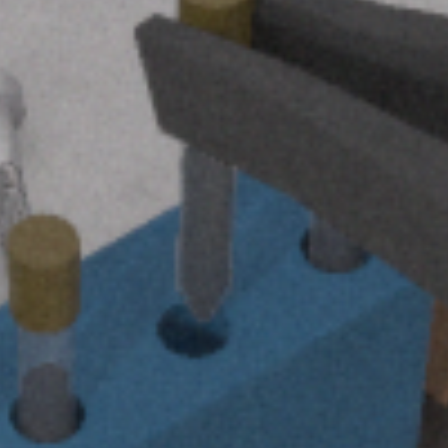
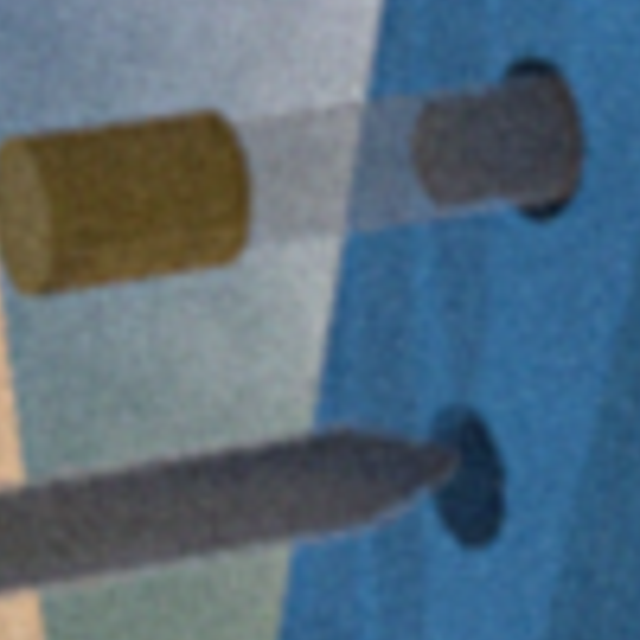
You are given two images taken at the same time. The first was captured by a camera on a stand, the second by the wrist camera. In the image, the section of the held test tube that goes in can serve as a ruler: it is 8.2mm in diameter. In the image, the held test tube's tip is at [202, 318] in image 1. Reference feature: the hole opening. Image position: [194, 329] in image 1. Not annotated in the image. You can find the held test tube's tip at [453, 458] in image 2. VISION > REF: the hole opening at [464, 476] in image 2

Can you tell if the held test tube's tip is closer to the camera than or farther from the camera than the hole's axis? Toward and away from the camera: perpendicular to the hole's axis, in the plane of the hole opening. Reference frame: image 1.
farther

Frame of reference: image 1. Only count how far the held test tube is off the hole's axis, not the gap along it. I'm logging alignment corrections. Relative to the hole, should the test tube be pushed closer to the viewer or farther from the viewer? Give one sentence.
It should be pushed closer to the viewer.
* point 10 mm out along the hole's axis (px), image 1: [195, 284]
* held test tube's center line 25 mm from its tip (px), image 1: [207, 201]
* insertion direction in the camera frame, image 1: [0.02, 0.52, 0.85]
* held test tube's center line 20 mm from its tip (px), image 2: [207, 504]
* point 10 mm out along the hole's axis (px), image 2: [344, 500]
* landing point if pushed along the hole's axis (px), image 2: [467, 456]
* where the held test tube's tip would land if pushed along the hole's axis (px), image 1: [202, 323]

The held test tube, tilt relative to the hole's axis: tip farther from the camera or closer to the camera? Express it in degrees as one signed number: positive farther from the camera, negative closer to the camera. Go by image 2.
0
